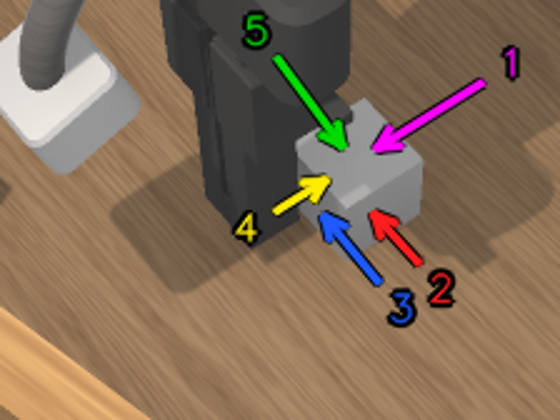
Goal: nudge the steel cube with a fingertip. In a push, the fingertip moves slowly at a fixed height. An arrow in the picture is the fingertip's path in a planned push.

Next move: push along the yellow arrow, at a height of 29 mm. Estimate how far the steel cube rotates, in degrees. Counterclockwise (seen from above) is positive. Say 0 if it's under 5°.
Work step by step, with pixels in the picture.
The push goes from (276, 210) to (325, 180).
In the picture, it goes mostly right.
The center of mass is at (355, 180). Projected to the push's height, it's at (355, 162).
The push's line passes through the center of mass.
Pushing right, through the center of mass, slides it with almost no turn.
Answer: 0
